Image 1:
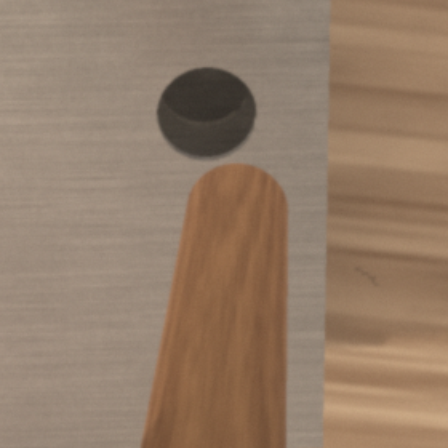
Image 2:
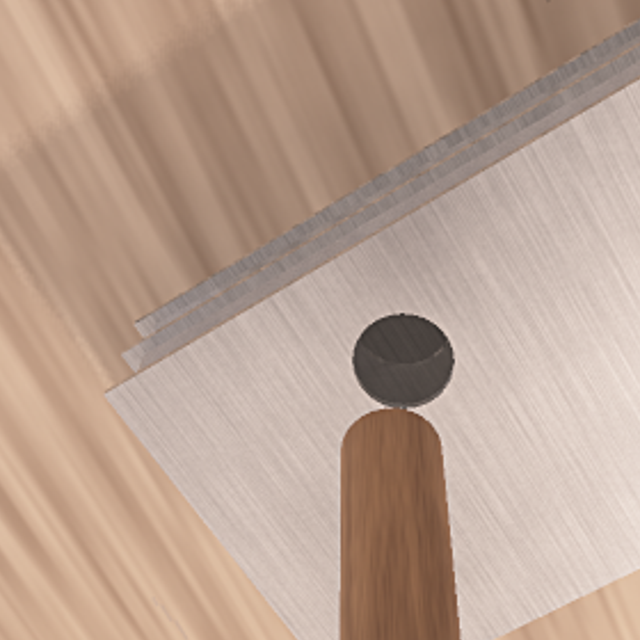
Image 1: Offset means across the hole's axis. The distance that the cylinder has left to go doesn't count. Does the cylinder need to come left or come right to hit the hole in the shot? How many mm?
Left, 3.3 mm

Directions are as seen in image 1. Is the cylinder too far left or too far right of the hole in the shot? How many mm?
Right, 3.3 mm

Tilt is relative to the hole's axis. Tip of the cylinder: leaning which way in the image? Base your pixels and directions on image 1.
Right

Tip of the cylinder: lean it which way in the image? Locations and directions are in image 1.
Left
